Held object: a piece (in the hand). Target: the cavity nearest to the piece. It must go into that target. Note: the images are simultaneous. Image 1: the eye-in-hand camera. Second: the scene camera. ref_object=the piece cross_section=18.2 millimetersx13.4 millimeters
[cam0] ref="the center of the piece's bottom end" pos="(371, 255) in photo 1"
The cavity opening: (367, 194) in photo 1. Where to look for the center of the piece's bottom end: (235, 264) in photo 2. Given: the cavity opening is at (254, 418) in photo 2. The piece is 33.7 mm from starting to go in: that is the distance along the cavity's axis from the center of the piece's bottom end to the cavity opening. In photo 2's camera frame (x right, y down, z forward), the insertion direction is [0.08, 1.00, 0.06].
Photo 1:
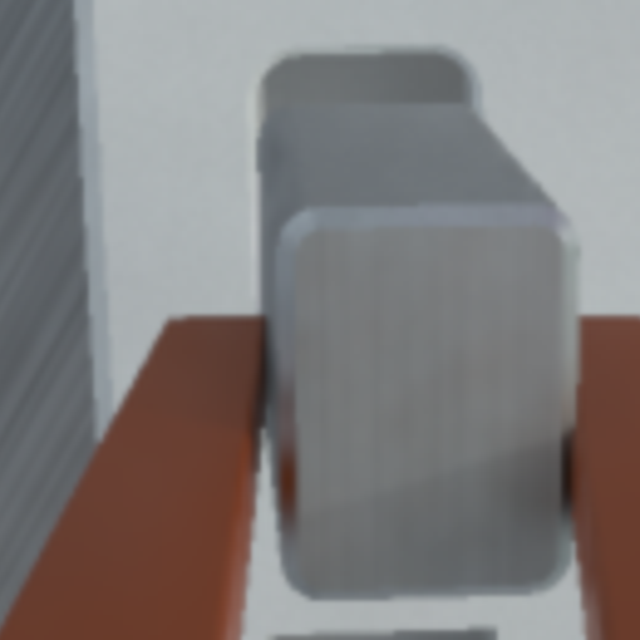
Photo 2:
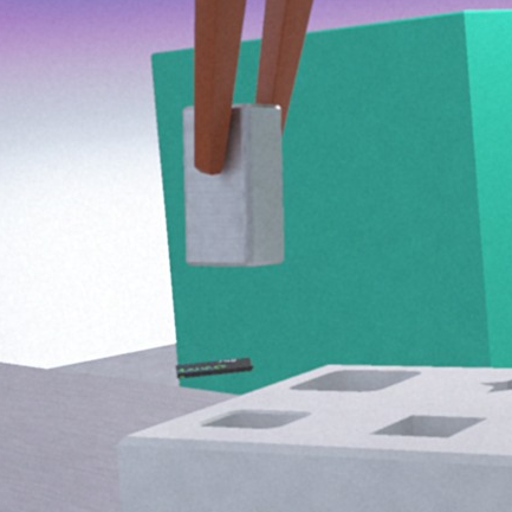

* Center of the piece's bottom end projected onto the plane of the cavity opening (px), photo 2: (248, 418)
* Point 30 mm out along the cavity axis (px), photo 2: (242, 281)

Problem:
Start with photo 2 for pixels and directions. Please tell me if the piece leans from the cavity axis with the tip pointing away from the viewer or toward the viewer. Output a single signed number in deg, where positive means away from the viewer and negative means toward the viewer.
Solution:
-2.2
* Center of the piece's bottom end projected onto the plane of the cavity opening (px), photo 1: (367, 173)
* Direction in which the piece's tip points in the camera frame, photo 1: [-0.09, -0.24, 0.97]

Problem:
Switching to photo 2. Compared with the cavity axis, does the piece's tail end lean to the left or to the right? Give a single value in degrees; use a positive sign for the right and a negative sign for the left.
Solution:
+3.5

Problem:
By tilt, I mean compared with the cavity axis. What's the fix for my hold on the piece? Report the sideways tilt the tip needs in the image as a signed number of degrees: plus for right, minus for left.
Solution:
3.5°
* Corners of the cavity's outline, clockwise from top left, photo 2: (193, 425), (236, 409), (314, 412), (273, 428)
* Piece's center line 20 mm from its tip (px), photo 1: (401, 335)
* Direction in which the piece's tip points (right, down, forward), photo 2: [0.02, 1.00, 0.01]
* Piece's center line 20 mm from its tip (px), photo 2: (233, 171)
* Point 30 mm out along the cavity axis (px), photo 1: (370, 269)

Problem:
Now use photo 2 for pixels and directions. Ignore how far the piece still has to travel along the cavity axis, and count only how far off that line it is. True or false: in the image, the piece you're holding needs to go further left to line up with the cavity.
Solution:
False

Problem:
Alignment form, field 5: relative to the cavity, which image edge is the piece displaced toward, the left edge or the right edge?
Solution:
Left edge

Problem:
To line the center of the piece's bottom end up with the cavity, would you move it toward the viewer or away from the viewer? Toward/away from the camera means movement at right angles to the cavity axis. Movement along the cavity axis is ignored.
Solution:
Toward

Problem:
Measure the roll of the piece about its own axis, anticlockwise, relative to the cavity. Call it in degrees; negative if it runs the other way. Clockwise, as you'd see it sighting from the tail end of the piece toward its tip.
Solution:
-1.5

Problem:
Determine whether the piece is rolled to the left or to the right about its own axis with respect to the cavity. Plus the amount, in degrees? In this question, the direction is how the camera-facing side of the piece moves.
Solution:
1.5° left
